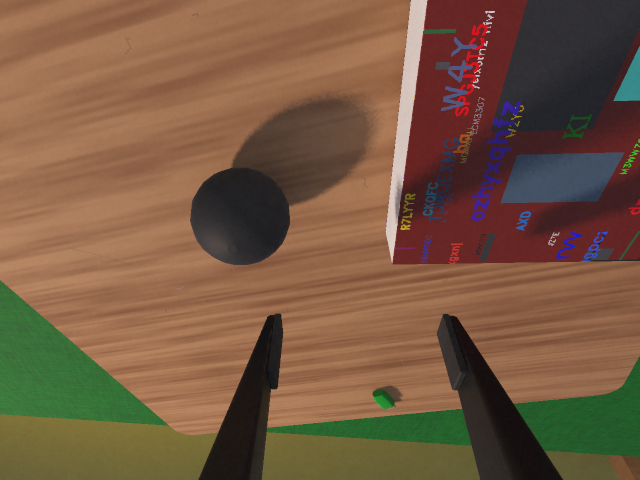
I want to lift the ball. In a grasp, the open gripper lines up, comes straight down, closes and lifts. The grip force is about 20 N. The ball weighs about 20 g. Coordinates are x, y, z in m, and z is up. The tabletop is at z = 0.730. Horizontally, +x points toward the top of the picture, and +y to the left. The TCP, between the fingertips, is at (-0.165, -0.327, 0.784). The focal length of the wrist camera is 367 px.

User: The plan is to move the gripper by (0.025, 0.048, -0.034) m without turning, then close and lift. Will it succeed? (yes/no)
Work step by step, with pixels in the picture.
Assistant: Open fingertips: (170, 216) and (315, 216)
Their height above the table: 0.020 m
Way in: clear.
The fingers overlap it by 0.020 m from their tips.
Width at the pads: 0.039 m
Once gripped, the pads press on it head-on.
Weight: about 20 g
Center of mass: (241, 216), 0.001 m horizontally from the middle of where it's gripped
The pads can hold that.
Answer: yes
